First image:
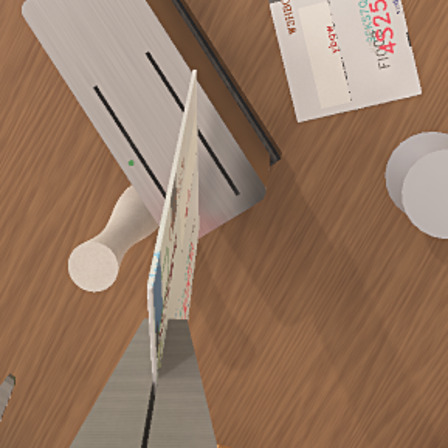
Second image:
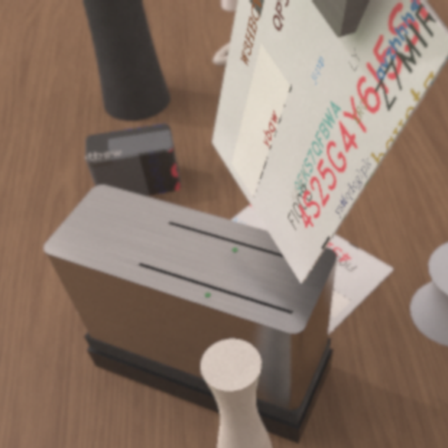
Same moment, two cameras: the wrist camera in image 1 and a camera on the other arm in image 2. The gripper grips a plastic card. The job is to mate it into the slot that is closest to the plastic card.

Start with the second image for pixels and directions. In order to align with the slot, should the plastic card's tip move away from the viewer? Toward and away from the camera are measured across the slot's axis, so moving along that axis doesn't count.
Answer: yes
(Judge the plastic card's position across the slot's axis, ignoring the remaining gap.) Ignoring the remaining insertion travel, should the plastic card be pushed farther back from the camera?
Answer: Yes.
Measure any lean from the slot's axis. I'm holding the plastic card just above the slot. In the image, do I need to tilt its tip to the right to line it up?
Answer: Yes
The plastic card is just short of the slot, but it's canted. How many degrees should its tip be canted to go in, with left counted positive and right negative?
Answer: -12.8°
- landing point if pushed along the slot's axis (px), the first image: (204, 143)
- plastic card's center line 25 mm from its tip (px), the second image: (275, 159)
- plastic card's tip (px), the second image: (256, 210)
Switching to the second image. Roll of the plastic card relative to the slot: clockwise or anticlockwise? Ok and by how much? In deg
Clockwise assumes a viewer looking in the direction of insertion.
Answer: 34.3° clockwise
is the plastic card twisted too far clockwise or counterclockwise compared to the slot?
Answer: clockwise
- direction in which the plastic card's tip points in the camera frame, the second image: [-0.19, 0.31, 0.93]
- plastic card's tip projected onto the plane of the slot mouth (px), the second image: (258, 249)
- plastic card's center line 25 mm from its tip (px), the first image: (188, 202)
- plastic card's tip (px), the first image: (196, 153)
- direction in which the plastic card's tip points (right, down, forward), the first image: [0.02, -0.42, 0.91]
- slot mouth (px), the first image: (192, 124)
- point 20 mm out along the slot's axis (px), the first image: (182, 134)
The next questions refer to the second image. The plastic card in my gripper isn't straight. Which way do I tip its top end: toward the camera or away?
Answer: Away from the camera.
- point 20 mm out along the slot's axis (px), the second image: (234, 197)
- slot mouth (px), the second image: (239, 243)
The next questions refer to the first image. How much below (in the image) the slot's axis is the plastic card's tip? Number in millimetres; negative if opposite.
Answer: 6.2
